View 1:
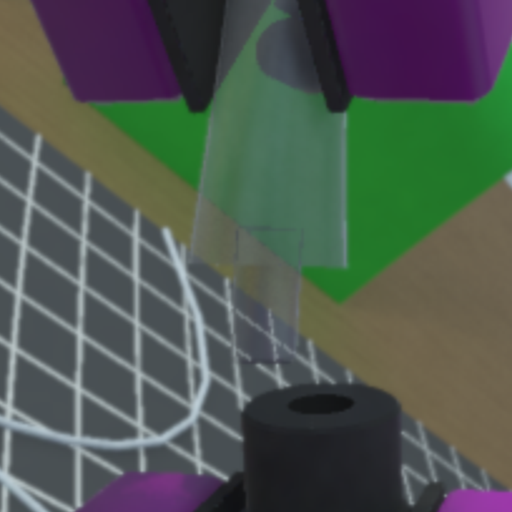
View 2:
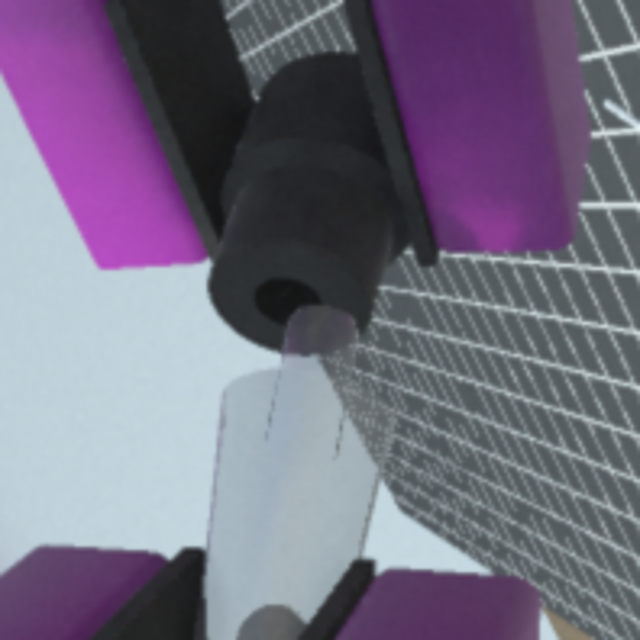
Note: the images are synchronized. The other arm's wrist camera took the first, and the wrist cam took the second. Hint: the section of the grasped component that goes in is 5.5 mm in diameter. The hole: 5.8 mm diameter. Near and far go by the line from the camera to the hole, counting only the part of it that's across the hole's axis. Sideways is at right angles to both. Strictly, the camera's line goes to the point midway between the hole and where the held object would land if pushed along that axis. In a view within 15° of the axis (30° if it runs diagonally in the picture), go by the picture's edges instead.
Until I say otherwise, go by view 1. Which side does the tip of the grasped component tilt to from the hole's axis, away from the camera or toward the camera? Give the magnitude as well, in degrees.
Toward, 11°

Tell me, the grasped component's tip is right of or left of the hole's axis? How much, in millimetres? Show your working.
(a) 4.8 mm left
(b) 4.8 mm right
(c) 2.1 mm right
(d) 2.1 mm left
Tip at (263, 362), hole at (321, 404)
Gap along the axis ≈ 4.0 mm
Pushed straight in, it lands at (265, 408)
Its miss has a component of 56.0 px left
Scale that way ≈ 11.68 px/mm
Offset = 56.0 / 11.68 = 4.8 mm
So: a

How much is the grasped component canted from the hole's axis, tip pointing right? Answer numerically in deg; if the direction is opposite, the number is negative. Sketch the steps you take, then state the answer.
Tip at (263, 362)
20 mm back along its center line: (278, 120)
If it were straight, that would be at (261, 119)
The difference has a component of 16.1 px right
At about 12.24 px/mm, that's 16.1 / 12.24 = 1.3 mm
Its rear end leans asin(1.3 / 20) = 4° that way, so its tip points left
So: -4
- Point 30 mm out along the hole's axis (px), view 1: (323, 43)
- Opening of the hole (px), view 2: (288, 302)
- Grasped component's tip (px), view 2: (324, 321)
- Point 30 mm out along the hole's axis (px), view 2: (198, 617)
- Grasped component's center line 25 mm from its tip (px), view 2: (272, 624)
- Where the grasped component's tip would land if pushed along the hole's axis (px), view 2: (335, 285)
